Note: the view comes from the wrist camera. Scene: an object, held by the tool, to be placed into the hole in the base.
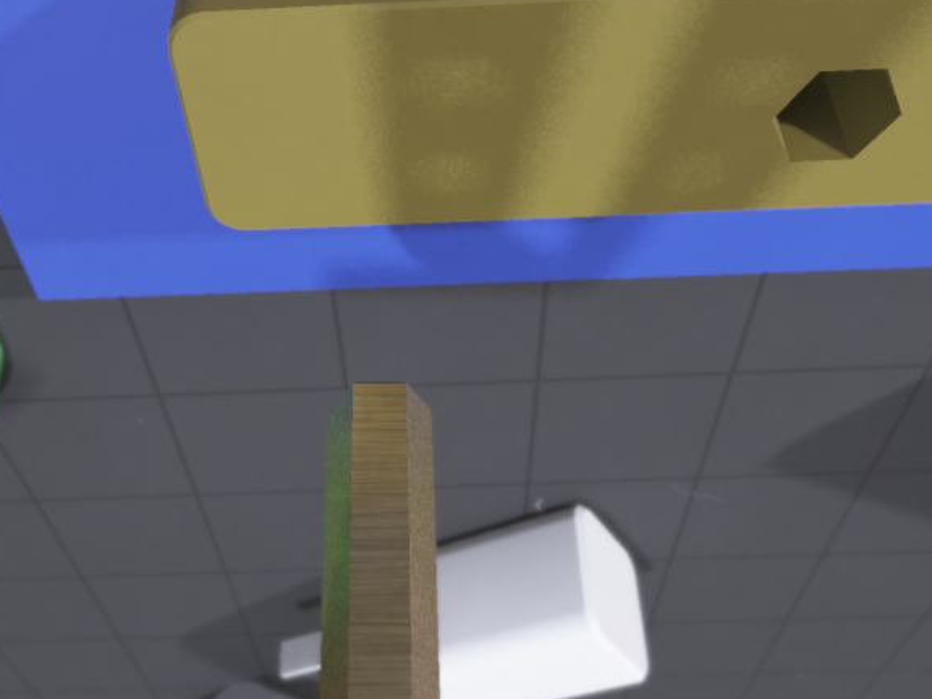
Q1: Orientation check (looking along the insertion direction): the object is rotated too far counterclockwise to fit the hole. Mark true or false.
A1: False
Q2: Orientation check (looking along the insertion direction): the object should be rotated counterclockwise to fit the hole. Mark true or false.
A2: True
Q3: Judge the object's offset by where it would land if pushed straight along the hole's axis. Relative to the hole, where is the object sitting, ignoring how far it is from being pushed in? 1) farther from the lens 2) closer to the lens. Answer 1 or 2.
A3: 1
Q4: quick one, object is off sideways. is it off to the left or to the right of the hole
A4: to the left
